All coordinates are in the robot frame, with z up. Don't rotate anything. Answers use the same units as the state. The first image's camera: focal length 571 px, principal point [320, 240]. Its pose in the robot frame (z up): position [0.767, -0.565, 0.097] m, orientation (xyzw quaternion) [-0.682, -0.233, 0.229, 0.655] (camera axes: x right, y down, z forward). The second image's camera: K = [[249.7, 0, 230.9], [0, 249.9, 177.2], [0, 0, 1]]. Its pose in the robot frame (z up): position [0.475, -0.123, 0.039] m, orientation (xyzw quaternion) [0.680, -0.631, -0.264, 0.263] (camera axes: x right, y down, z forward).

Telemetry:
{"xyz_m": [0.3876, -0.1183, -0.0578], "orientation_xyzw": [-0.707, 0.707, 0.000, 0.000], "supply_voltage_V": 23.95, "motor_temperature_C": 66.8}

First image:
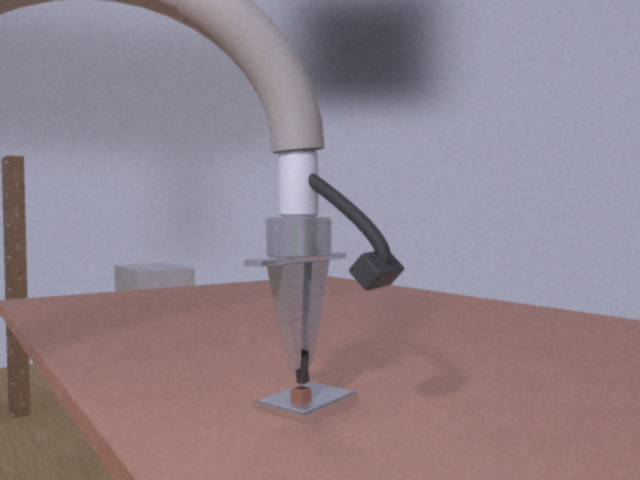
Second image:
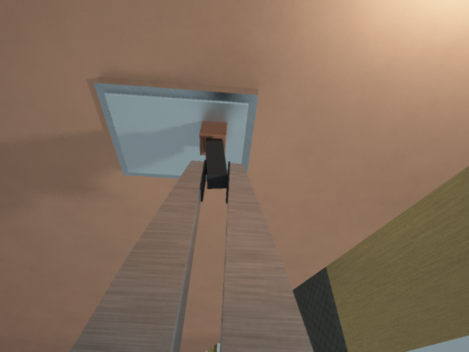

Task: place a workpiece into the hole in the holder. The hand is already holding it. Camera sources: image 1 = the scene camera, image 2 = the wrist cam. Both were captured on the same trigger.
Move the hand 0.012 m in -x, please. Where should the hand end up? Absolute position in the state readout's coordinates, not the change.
[0.3756, -0.1183, -0.0578]
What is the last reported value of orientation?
[-0.707, 0.707, 0.000, 0.000]
